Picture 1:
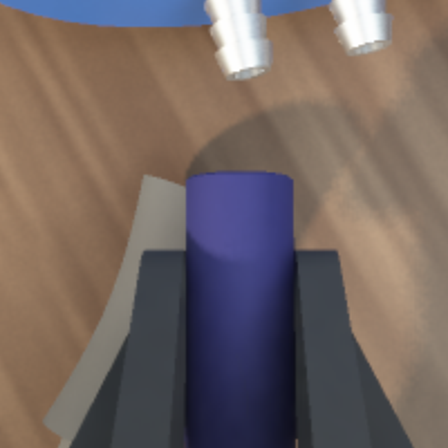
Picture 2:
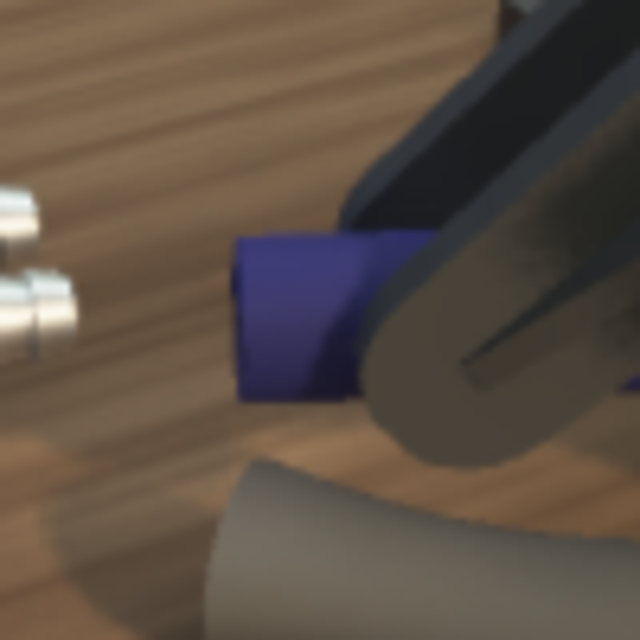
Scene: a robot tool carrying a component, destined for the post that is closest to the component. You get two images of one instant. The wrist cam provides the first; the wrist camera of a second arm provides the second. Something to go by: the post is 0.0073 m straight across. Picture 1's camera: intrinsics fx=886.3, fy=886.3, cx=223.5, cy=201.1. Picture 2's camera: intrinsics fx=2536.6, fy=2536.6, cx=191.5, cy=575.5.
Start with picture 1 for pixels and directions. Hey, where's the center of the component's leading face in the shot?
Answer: (239, 179)
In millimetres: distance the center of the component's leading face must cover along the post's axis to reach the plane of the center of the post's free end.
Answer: 12 mm
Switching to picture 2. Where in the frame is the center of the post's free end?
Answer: (68, 311)
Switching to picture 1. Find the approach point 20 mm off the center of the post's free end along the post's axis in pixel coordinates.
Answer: (283, 232)
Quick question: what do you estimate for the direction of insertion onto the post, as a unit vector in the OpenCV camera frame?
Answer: [-0.21, -0.97, 0.11]
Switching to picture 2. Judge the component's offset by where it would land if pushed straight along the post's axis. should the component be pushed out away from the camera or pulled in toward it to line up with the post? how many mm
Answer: pushed out away from the camera, 3 mm
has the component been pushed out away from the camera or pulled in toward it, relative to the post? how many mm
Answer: pulled in toward the camera, 3 mm
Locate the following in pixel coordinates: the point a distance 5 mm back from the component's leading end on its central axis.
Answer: (300, 318)
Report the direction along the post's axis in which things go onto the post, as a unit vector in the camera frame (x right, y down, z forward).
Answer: [-0.97, 0.14, -0.20]
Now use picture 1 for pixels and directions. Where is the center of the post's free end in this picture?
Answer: (248, 73)
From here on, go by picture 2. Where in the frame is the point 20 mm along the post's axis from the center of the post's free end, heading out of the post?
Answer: (314, 281)
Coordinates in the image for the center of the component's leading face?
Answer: (236, 320)
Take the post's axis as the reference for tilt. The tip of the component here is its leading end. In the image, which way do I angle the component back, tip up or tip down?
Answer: Tip down
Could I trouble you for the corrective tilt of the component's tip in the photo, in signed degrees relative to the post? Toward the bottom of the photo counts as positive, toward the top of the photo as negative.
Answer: +5.3°
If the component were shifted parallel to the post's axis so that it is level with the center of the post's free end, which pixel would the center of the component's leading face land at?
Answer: (79, 339)
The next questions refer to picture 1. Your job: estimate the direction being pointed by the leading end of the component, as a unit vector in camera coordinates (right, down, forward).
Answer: [0.00, -0.99, 0.12]
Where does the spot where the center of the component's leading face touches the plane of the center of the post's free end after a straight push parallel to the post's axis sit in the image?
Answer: (218, 80)
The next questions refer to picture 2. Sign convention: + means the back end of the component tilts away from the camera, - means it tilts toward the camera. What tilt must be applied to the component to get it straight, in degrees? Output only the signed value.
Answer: +10.5
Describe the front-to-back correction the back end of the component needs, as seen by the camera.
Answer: Leaning away from the camera
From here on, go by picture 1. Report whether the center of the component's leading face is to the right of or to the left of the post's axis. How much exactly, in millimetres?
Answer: Left, 4 mm
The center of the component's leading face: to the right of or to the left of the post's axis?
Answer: Left
